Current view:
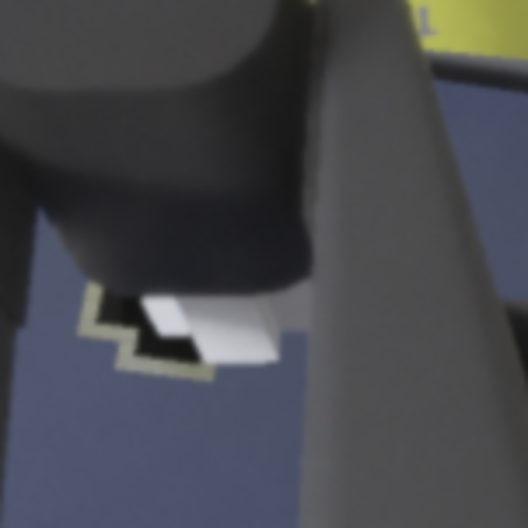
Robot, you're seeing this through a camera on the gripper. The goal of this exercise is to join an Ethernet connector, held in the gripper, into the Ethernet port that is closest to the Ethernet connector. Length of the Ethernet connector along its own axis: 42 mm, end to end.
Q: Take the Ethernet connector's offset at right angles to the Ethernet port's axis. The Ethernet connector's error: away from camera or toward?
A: Toward the camera.

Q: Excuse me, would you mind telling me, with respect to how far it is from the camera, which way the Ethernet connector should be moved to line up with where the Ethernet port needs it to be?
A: Farther from the camera

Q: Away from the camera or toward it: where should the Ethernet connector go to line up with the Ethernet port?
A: Away from it

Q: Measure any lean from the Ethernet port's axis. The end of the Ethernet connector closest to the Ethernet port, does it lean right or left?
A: It leans right.

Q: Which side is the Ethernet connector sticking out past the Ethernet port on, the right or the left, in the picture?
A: right

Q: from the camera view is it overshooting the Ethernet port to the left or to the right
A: to the right

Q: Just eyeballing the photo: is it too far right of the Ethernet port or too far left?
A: It's too far right.

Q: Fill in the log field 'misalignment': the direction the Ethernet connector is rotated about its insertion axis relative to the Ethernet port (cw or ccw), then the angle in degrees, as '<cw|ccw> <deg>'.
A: ccw 6

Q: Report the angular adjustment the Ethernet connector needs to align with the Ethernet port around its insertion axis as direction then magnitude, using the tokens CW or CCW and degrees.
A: CW 6

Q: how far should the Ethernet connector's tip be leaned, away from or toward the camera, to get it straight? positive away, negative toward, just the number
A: +2°

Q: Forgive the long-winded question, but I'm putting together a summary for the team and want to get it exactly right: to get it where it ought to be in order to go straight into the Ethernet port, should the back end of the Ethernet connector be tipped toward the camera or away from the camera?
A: Toward
